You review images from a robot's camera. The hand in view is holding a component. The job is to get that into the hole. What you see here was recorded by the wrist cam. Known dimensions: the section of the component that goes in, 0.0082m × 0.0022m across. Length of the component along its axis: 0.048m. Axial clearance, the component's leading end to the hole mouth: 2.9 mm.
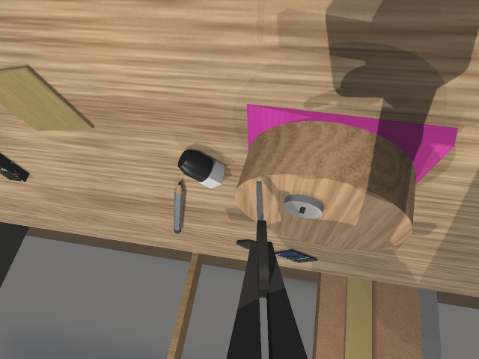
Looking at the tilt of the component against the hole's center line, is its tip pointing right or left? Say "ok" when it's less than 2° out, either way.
left

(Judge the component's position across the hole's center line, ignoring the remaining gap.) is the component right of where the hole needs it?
no

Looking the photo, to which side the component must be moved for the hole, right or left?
Right

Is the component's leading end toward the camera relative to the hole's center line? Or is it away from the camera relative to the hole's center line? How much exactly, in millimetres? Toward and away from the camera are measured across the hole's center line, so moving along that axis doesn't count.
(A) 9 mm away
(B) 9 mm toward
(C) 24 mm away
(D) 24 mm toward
D

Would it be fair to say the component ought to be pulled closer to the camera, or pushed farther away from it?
pushed

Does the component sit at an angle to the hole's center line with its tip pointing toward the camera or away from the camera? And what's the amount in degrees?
away, 11.0°

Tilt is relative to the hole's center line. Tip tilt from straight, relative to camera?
11.0° away from the camera.
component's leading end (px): (258, 182)
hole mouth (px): (302, 210)
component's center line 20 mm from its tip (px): (260, 222)
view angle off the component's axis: 53.9°
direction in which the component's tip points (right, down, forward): [0.00, -0.80, 0.60]
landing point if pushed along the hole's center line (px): (260, 177)
